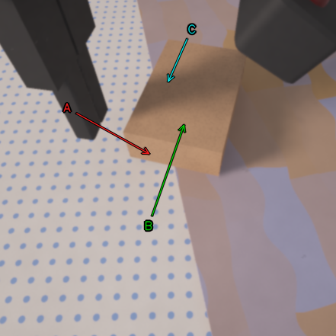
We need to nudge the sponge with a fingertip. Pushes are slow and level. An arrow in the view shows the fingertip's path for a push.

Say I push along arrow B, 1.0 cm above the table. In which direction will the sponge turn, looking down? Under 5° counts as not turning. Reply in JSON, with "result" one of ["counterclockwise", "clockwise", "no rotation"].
{"result": "no rotation"}
